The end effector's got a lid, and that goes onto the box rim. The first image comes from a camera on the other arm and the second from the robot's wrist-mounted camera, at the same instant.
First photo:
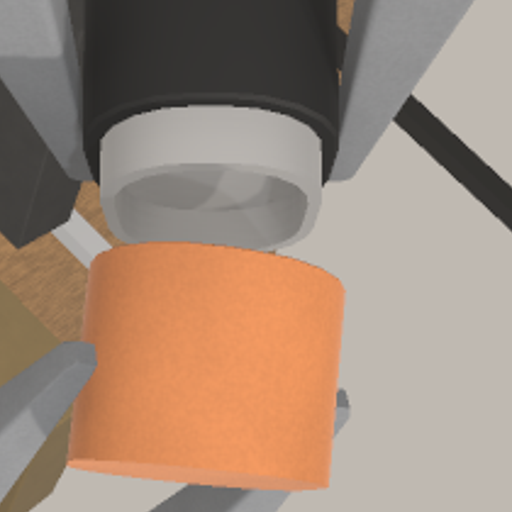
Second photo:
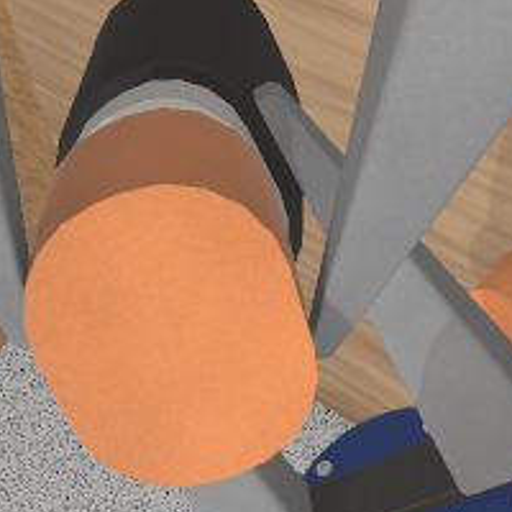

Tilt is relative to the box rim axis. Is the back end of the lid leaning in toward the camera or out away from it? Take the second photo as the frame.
toward
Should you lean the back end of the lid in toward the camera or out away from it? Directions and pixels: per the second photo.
away
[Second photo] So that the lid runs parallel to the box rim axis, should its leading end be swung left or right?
right
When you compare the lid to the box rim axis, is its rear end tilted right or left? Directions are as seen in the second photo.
right
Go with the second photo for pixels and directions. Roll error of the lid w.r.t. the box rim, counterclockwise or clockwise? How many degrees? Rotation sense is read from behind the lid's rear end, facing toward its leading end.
clockwise, 10°
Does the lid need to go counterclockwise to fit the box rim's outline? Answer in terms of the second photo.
Yes
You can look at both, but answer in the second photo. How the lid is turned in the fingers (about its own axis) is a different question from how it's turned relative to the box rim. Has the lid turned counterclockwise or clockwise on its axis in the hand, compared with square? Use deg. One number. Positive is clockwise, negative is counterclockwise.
-23
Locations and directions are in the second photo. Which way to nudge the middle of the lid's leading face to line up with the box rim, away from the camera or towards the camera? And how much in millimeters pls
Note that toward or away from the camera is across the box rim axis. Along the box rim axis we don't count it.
0.0 mm
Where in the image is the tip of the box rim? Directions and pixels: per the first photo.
[211, 216]
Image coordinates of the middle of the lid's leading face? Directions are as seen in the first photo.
[211, 290]
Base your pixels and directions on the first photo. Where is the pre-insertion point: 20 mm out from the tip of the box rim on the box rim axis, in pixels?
[211, 332]
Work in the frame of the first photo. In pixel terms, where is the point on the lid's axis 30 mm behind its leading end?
[193, 466]
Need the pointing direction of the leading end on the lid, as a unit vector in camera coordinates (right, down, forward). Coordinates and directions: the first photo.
[0.10, -0.99, 0.10]
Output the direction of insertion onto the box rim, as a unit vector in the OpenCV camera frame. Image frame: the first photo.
[0.00, -1.00, 0.10]
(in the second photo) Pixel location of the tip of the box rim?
[177, 230]
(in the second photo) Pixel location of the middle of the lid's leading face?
[172, 263]
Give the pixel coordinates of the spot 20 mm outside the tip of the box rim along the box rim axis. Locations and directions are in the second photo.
[169, 284]
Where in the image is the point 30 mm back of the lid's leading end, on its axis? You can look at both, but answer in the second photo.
[174, 348]
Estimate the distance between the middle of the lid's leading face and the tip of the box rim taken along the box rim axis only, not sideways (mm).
12.8 mm
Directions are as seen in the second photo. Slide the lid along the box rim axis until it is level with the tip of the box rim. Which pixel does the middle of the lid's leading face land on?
[177, 229]
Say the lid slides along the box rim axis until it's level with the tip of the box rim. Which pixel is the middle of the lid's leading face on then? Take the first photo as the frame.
[210, 216]
